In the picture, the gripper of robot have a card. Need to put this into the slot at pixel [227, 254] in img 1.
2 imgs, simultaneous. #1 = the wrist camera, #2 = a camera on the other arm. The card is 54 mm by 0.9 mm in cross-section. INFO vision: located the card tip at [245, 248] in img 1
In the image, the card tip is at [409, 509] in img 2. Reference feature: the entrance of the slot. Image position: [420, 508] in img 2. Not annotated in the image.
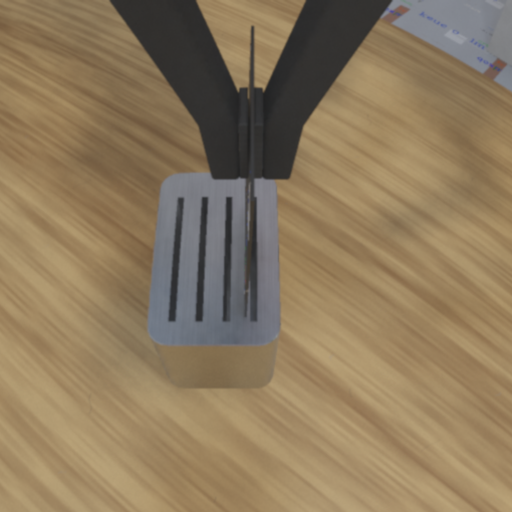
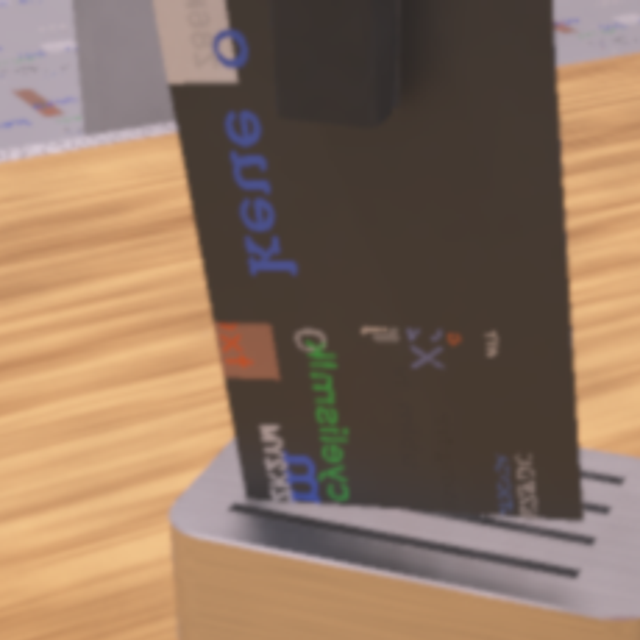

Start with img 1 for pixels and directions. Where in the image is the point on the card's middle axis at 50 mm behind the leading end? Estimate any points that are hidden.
[248, 179]

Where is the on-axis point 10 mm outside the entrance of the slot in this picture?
[226, 240]

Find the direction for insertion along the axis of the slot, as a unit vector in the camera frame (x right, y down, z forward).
[-0.01, 0.33, 0.94]

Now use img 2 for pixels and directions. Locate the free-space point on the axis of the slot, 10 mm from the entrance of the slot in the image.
[421, 451]

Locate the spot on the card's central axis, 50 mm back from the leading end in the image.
[368, 185]

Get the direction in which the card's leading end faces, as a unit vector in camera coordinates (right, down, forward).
[0.12, 0.82, 0.56]

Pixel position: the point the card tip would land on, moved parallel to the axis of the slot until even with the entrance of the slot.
[408, 530]

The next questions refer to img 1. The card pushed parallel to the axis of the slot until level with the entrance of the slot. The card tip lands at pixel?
[245, 253]

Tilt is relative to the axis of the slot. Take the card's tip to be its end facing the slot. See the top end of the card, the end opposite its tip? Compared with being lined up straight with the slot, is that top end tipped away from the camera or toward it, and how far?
Toward the camera, 8 degrees.

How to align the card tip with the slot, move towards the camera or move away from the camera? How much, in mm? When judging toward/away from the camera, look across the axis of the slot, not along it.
towards, 0.2 mm

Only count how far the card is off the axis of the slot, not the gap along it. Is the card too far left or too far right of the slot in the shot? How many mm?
Right, 6.9 mm

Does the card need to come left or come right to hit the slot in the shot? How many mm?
Left, 6.9 mm

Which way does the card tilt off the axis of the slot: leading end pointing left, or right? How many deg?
left, 1°

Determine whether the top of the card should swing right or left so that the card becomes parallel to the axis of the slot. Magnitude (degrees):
left, 1°

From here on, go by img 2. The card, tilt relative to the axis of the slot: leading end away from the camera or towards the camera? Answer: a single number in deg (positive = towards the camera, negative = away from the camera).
1
